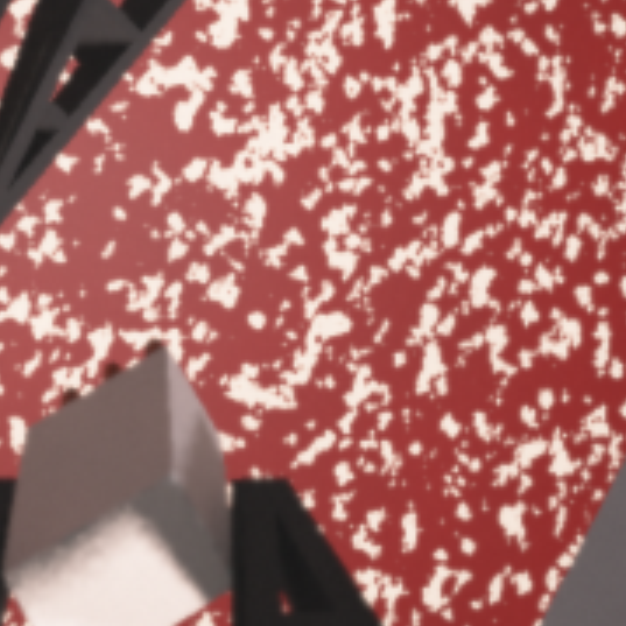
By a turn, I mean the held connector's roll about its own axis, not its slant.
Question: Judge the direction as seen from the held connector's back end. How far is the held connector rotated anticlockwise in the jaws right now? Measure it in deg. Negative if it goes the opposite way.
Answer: 29
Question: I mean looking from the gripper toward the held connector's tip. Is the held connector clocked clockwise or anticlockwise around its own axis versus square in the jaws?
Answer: Anticlockwise
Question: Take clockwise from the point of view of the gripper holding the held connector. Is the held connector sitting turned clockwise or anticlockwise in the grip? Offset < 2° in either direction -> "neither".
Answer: Anticlockwise
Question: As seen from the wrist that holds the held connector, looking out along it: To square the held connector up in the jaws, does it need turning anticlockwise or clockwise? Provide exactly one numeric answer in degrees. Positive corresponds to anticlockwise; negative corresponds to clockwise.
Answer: -29
